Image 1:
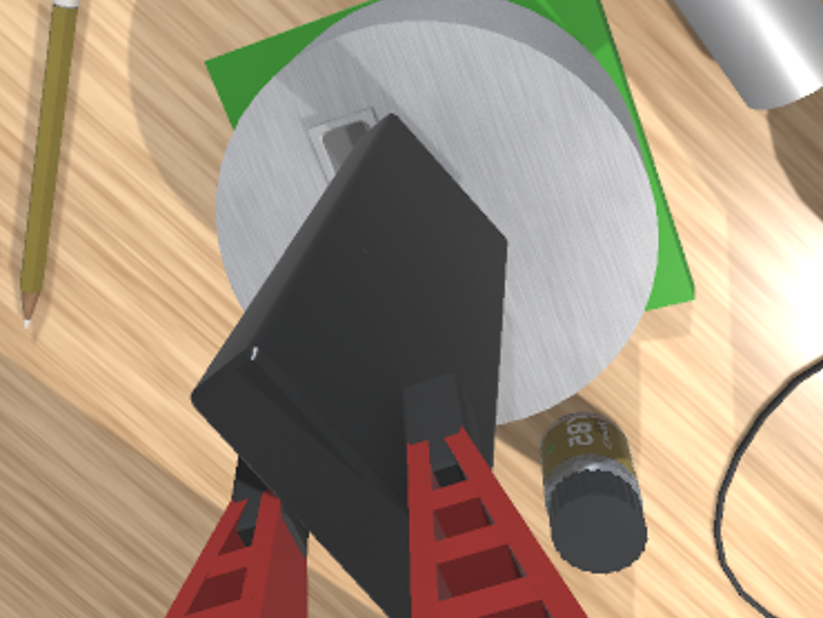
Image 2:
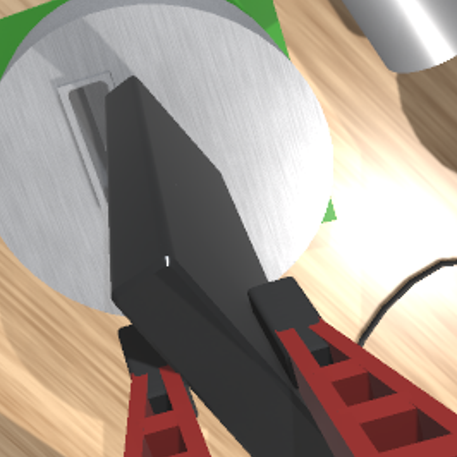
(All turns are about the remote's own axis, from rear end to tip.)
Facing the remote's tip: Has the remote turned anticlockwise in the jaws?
no

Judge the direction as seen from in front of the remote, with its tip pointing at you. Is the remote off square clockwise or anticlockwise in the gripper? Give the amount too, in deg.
clockwise, 21.0 degrees
